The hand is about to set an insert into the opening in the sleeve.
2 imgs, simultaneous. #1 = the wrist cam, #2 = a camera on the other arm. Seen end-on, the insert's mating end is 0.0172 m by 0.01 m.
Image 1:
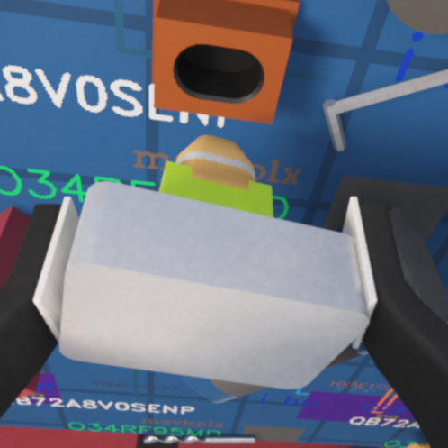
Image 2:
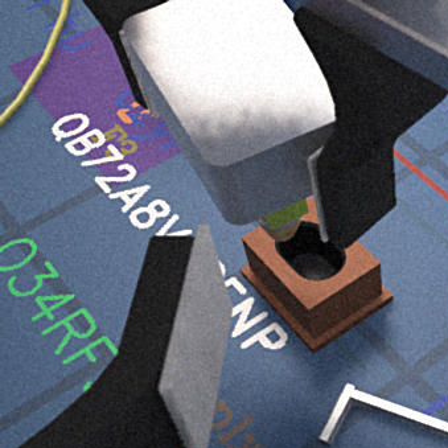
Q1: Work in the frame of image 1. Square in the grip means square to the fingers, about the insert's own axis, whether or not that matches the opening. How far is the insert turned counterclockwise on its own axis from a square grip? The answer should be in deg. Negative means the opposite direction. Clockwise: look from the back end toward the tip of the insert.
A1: -18

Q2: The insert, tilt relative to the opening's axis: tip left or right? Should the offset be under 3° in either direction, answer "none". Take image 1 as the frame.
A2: none

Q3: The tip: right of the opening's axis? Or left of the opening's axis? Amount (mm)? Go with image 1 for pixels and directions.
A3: Right, 0.5 mm

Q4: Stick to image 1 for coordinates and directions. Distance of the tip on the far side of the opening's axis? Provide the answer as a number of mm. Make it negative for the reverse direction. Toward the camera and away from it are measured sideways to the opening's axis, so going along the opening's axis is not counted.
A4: +7.9

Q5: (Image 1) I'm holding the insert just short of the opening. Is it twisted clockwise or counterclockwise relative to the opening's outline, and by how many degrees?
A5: Clockwise, 9 degrees.

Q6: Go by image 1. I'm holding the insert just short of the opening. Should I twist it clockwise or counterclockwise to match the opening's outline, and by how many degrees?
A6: Counterclockwise, 9 degrees.

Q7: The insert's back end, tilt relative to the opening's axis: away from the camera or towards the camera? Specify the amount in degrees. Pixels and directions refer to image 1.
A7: Away, 2°

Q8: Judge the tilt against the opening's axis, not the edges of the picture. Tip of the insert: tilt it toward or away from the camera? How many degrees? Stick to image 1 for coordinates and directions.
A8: Away, 2°
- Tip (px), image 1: (216, 148)
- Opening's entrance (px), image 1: (219, 75)
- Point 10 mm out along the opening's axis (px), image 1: (217, 100)
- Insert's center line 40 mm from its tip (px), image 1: (209, 299)
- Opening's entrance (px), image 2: (310, 250)
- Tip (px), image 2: (277, 225)
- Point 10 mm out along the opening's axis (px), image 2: (305, 224)
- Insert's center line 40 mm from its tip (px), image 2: (245, 93)
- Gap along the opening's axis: 16.7 mm
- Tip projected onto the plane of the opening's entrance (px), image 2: (287, 268)
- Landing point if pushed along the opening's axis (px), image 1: (219, 105)

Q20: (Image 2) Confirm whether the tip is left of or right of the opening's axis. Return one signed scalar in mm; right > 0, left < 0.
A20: -6.6

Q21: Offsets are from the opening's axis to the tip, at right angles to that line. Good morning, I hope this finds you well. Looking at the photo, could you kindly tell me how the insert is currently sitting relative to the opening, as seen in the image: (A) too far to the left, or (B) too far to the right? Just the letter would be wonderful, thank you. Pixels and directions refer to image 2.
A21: A
